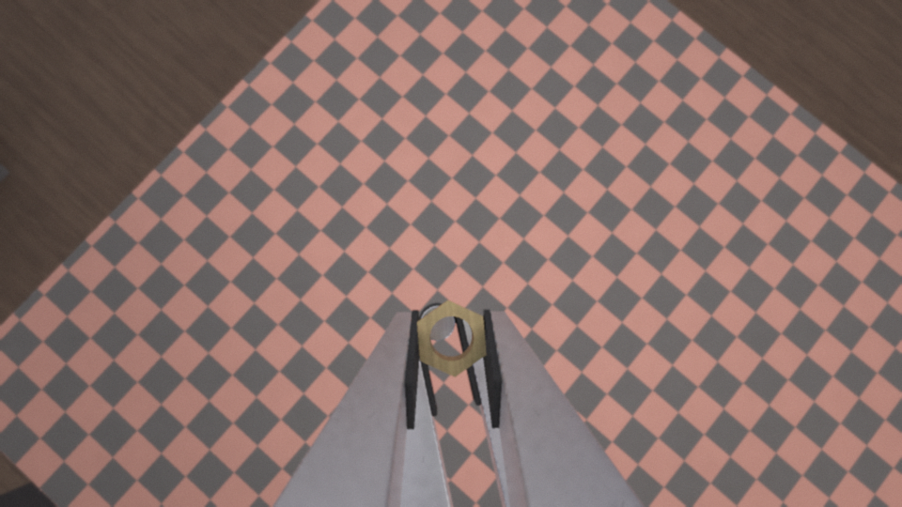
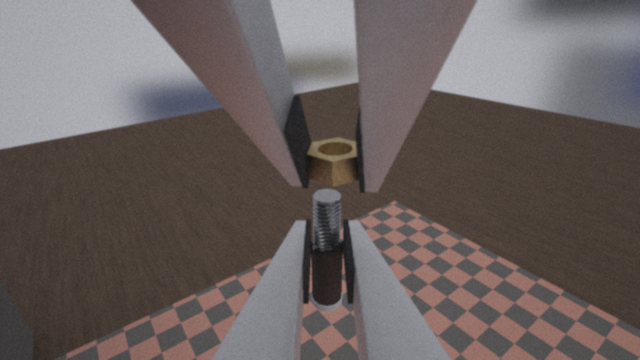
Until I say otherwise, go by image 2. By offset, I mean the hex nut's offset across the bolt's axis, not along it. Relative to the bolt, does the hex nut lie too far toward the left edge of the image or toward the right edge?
It lies too far toward the right edge.
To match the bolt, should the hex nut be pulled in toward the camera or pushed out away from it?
Pushed out
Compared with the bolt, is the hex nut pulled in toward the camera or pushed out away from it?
Pulled in
